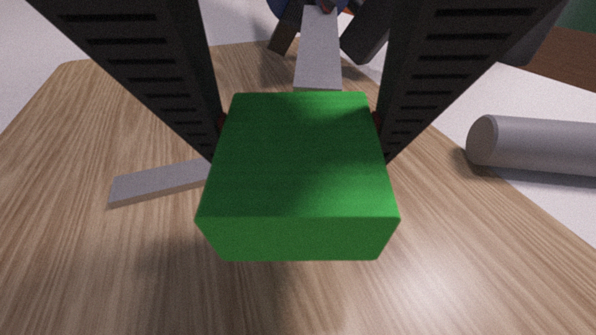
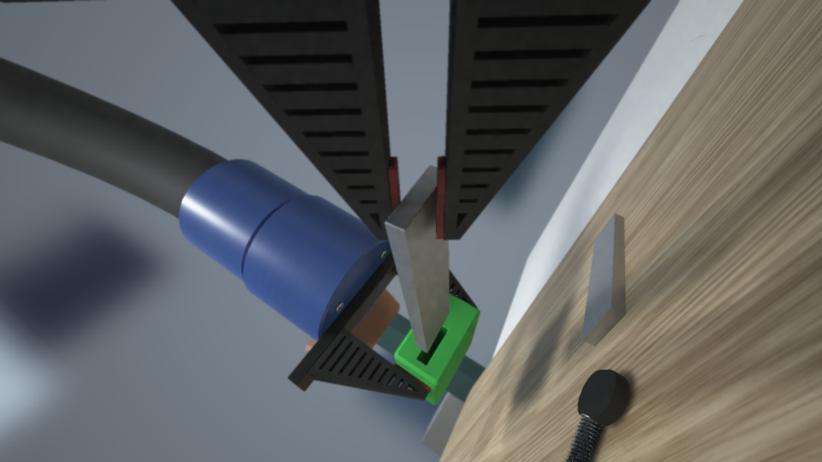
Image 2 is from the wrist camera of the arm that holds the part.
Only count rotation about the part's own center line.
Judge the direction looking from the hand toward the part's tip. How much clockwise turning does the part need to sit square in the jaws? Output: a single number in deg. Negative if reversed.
-30
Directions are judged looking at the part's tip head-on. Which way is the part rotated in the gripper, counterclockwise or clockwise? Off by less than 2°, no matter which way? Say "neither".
Counterclockwise
